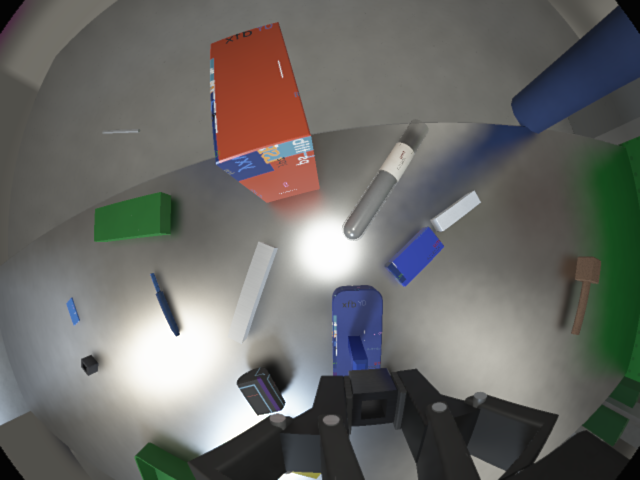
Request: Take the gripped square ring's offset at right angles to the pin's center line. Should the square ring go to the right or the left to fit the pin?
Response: It should go to the left.
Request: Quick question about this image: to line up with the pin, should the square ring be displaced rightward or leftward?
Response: It should be displaced leftward.
